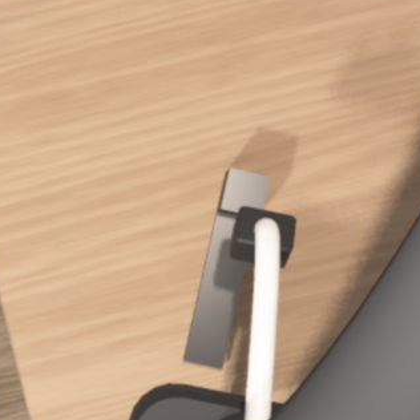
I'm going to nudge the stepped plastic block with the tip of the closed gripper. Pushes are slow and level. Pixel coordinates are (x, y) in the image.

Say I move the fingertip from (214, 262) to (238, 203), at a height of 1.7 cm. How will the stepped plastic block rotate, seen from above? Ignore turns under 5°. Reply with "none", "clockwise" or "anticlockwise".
none
